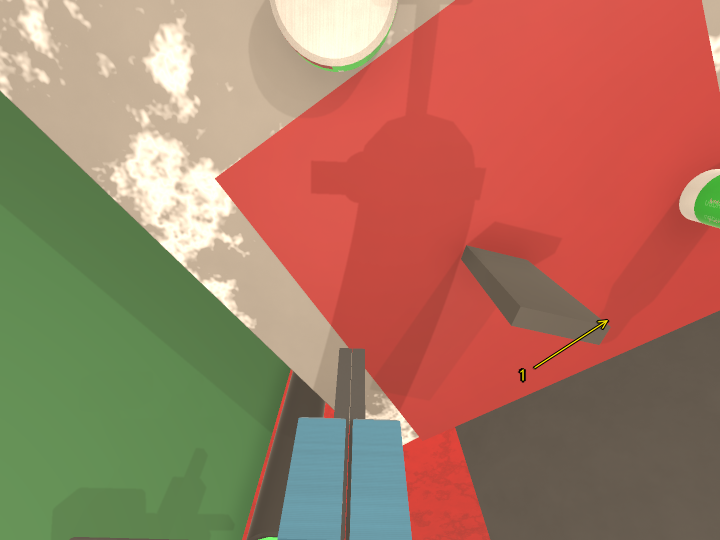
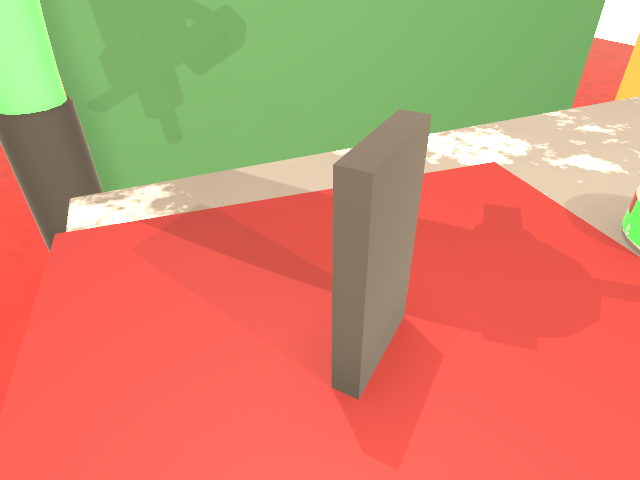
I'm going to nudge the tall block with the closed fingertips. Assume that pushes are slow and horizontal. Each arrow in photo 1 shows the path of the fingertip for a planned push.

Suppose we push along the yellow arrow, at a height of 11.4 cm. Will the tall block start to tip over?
Yes

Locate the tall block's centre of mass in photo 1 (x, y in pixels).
(520, 286)
